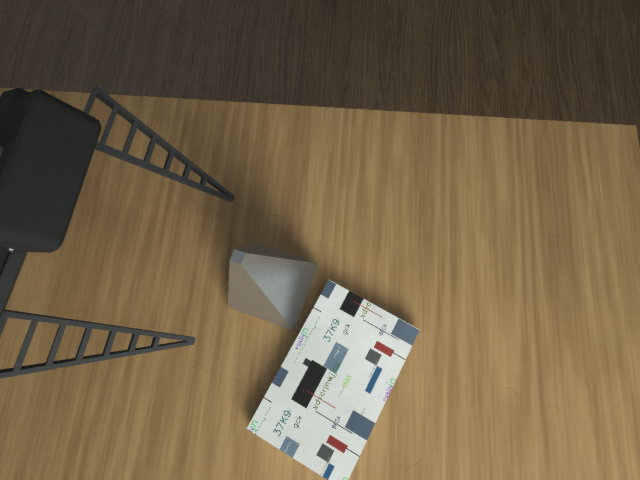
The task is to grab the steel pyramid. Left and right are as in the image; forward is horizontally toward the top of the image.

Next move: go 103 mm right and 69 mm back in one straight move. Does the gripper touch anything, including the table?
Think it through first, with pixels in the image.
Path of the gripper's tip: (214, 266) to (371, 375)
Height above the table: 64 mm to 64 mm
After 105 mm, a finger hits the steel pyramid at (263, 255).
Answer: Yes.
